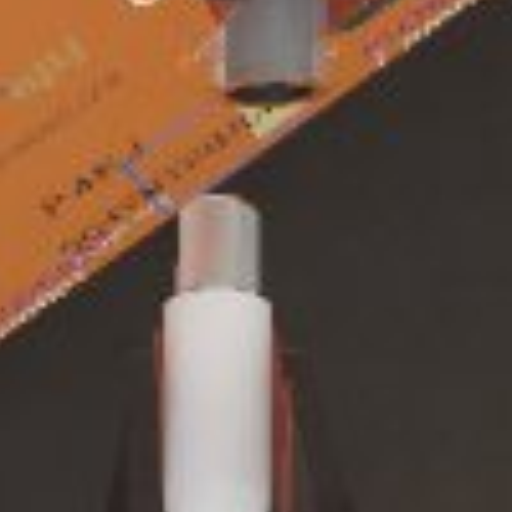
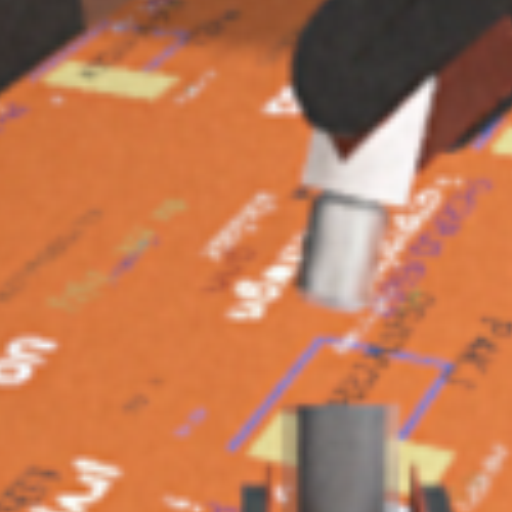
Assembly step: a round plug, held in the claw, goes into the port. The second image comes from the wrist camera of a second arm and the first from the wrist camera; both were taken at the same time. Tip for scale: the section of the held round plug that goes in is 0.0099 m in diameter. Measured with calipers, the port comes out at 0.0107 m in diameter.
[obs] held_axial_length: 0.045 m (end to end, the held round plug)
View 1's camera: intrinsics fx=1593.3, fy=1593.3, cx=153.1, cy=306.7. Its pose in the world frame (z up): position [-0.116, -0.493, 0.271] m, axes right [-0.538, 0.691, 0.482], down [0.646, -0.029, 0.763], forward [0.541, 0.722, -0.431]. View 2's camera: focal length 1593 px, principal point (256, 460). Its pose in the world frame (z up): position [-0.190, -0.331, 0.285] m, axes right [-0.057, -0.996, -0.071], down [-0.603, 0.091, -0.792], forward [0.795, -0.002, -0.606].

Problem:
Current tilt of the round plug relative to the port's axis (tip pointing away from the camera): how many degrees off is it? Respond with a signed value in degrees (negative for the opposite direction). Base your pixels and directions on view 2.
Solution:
8

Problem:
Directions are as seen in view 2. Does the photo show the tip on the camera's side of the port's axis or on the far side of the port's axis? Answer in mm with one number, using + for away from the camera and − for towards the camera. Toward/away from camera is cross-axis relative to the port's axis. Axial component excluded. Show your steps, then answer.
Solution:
View 2: tip at (328, 305), port at (341, 404)
View 1: tip at (218, 205), port at (269, 93)
Let g be the gap along the axis, d the offset away from view 2's camera, and s the offset to the right in view 2
s ≈ -1.6 mm
In view 2 it looks 12.4 mm out along the axis: 1.0 g - 0.01 d = 12.4
In view 1 it looks -6.8 mm across the axis (right is positive): -0.8 d - 0.59 s = -6.8
Solving: g = 12.5 mm, d = 9.7 mm
Answer: 9.7

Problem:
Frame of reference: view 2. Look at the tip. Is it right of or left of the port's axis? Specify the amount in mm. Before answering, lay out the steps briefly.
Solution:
Tip at (328, 305), port at (341, 404)
Gap along the axis ≈ 12.5 mm
Pushed straight in, it lands at (328, 405)
Its miss has a component of 12.8 px left
Scale that way ≈ 8.16 px/mm
Offset = 12.8 / 8.16 = 1.6 mm
Answer: Left, 1.6 mm

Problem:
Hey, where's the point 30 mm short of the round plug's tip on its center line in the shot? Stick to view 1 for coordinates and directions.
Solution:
(216, 434)

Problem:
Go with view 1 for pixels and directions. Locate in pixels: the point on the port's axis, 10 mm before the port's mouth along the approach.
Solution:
(271, 173)

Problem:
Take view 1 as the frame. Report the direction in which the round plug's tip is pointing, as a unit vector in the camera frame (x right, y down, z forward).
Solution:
[0.02, -0.93, 0.35]

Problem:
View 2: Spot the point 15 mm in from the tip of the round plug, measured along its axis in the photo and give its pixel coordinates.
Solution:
(355, 187)

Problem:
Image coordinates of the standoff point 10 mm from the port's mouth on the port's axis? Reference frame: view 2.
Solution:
(341, 321)

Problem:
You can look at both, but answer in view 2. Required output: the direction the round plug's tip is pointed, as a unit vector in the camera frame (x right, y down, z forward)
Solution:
[-0.21, 0.96, 0.18]

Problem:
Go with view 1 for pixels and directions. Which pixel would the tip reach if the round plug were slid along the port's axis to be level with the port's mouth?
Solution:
(216, 107)
